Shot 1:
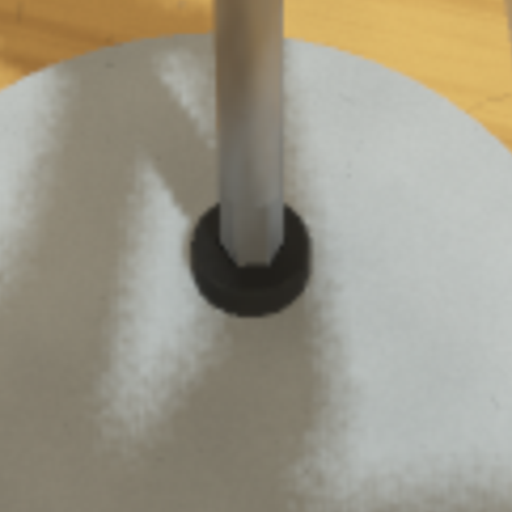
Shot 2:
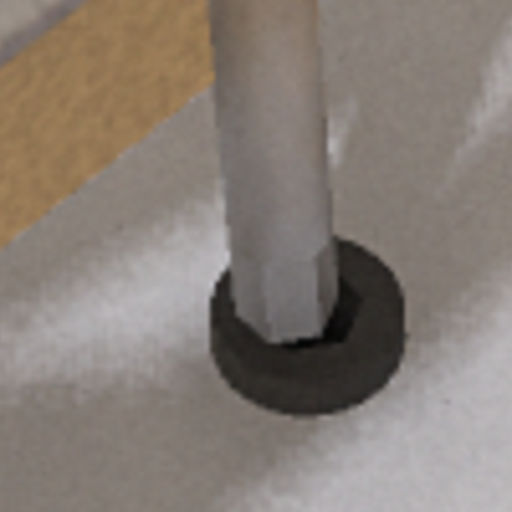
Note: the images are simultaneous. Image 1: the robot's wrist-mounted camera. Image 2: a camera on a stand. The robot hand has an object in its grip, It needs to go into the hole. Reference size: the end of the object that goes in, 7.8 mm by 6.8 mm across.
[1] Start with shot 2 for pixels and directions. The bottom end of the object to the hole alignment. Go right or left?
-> Right
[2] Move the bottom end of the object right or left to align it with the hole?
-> Right
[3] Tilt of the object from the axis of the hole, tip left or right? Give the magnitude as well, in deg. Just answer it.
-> Right, 2°
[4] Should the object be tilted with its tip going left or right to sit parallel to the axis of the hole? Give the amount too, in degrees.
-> Left, 2°
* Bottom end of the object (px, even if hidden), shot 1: (252, 243)
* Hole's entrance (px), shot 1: (251, 240)
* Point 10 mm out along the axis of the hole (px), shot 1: (252, 176)
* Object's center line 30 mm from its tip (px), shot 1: (248, 46)
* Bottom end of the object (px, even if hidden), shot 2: (287, 307)
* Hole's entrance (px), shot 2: (307, 307)
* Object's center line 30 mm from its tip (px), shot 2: (264, 44)
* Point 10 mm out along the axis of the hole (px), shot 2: (305, 224)
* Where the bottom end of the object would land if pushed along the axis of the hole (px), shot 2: (287, 321)
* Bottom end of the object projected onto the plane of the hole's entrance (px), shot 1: (252, 254)
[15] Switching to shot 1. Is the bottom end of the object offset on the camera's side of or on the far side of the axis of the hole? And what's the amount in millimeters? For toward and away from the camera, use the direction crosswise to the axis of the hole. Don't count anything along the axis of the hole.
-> Camera's side, 2.0 mm
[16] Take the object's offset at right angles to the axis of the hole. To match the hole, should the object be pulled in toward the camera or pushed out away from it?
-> Pushed out
